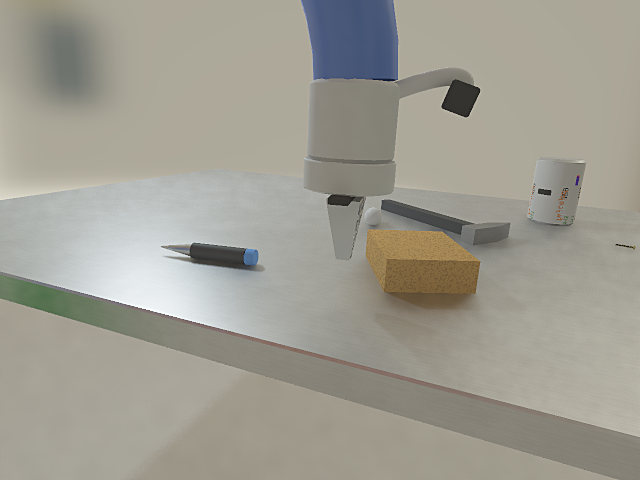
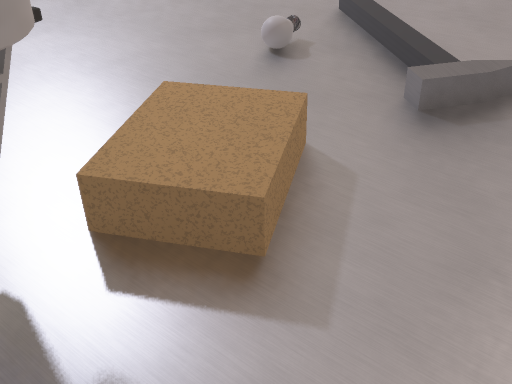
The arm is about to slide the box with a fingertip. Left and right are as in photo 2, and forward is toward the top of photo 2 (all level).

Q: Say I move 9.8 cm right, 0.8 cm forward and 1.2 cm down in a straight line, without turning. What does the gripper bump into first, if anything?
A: The box
